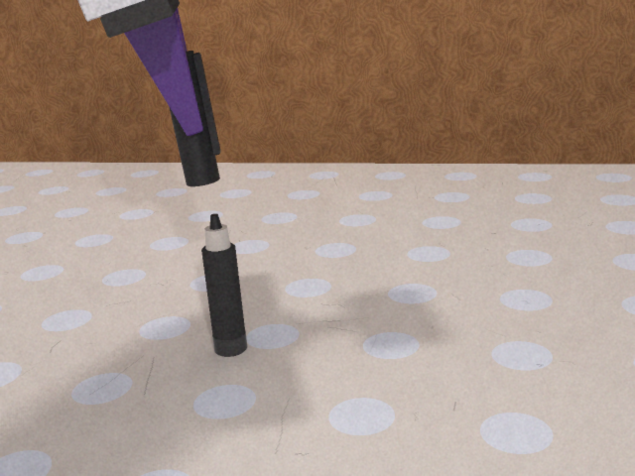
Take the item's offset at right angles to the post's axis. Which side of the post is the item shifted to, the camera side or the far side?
The far side, 8.0 mm.

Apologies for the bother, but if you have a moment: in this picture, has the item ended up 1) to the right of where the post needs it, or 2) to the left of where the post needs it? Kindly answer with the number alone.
2

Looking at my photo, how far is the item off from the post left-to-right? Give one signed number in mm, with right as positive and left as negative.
-2.6 mm

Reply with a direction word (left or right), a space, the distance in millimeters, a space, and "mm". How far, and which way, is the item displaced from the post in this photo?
left 2.6 mm

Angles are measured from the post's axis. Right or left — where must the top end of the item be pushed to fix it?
It must be pushed to the right.

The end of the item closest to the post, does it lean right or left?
It leans right.
